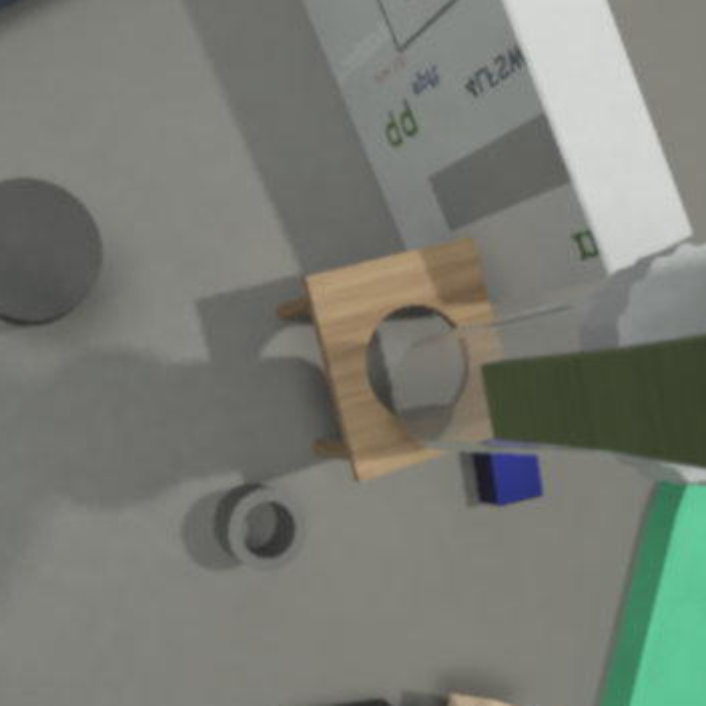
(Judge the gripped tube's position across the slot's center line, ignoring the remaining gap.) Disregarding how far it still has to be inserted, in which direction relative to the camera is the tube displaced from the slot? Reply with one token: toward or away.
away
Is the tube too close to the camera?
No.
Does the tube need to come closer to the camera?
Yes.
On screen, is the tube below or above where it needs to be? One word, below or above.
below
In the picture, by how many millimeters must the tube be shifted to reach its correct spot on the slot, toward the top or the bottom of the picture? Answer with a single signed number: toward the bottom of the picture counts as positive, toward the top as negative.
-7.4 mm
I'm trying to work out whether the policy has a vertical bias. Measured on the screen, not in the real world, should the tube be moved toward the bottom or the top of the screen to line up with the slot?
Top
